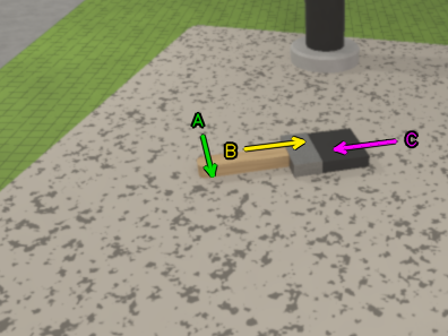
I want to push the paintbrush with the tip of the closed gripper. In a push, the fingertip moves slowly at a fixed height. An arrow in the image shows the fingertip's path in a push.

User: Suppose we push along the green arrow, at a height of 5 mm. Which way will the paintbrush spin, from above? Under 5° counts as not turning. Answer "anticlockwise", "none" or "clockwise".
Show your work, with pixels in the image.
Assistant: The push goes from (202, 136) to (212, 175).
In the image, it goes mostly down.
The center of mass is at (297, 154).
The push's line passes left of the center of mass.
Pushing down, left of the center of mass, turns it counterclockwise.
Answer: anticlockwise
